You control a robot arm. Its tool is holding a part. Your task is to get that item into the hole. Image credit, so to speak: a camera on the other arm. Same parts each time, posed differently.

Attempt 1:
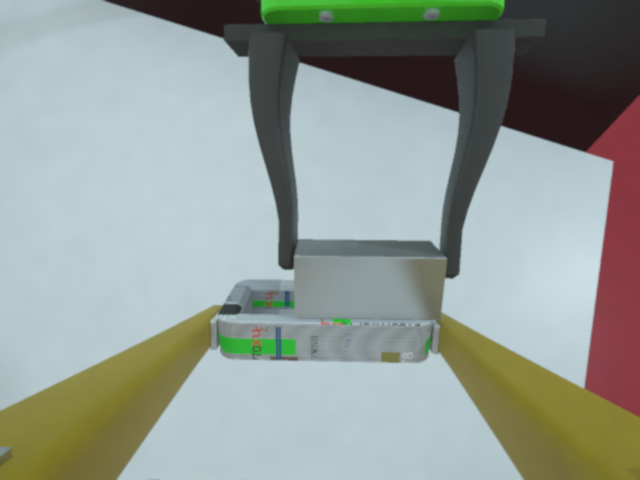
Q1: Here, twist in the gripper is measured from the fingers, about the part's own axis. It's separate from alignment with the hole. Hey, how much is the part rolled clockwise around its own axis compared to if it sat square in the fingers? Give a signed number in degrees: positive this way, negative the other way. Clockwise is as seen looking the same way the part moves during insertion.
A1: -6.6
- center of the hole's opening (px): (315, 299)
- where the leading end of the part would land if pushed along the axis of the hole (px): (364, 306)
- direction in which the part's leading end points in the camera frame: [-0.01, 0.96, 0.29]

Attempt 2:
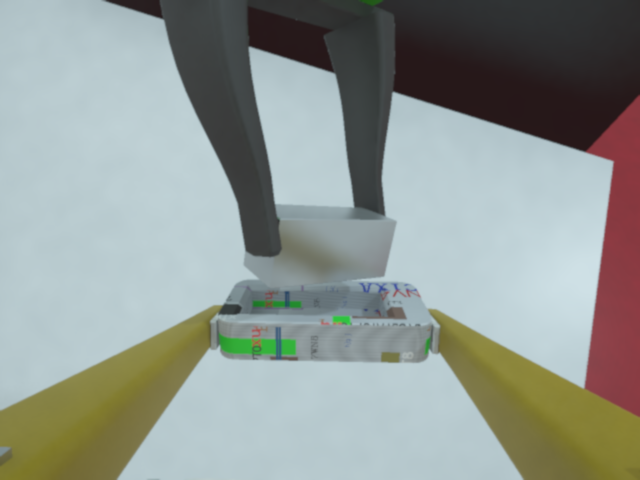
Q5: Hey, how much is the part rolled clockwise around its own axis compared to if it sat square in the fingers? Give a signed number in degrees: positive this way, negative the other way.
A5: 14.5
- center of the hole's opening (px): (315, 299)
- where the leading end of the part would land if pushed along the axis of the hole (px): (317, 301)
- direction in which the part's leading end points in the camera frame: [-0.17, 0.95, 0.26]

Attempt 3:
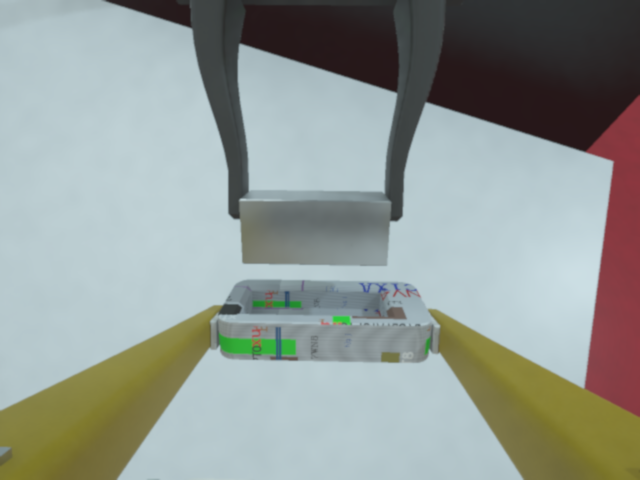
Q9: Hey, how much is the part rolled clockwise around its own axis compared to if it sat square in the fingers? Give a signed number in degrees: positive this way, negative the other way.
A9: 0.0
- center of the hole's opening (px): (315, 299)
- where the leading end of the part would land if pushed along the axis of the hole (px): (315, 299)
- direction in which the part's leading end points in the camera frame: [-0.01, 0.96, 0.29]

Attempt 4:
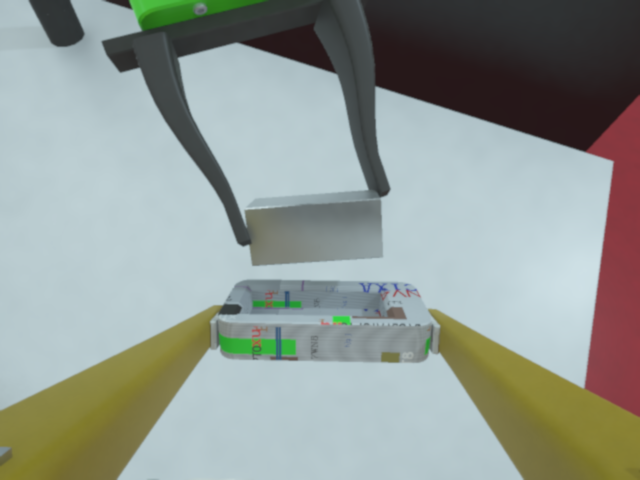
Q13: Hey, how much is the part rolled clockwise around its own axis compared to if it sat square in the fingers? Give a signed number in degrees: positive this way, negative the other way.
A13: 17.6
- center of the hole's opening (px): (315, 299)
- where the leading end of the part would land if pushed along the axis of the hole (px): (317, 285)
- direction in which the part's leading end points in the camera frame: [0.08, 0.95, 0.29]

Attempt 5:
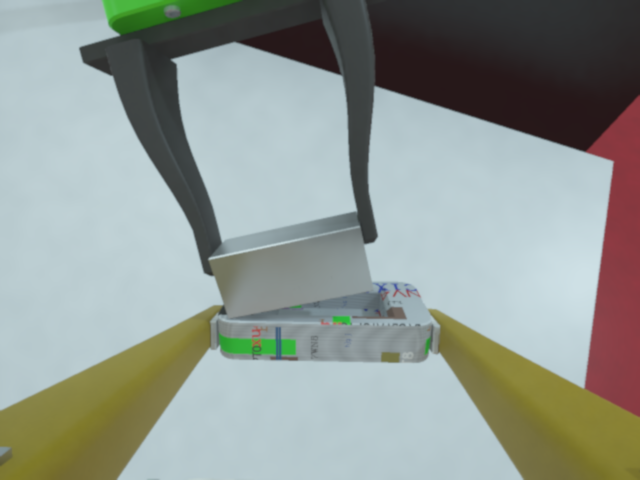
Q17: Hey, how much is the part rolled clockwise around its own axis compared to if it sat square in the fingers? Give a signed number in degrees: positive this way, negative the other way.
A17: 0.0
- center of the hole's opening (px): (315, 299)
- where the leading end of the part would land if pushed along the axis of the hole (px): (302, 308)
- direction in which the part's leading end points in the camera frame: [0.23, 0.93, 0.30]

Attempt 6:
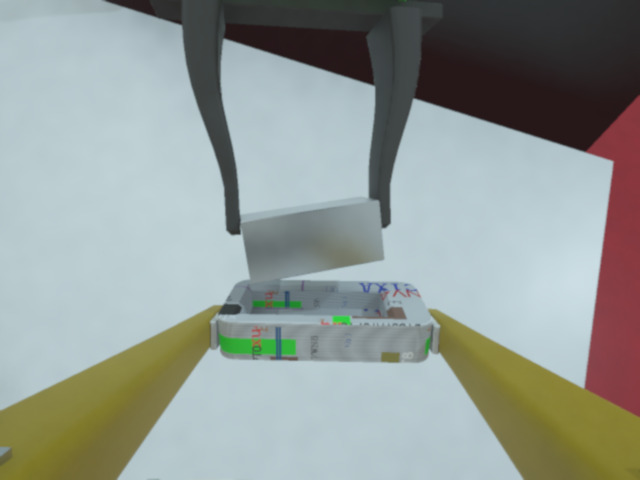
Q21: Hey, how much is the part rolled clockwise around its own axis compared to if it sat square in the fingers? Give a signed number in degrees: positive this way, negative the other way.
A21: -0.6
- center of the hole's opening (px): (315, 299)
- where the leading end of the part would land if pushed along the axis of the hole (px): (314, 293)
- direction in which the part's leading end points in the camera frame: [0.12, 0.97, 0.21]
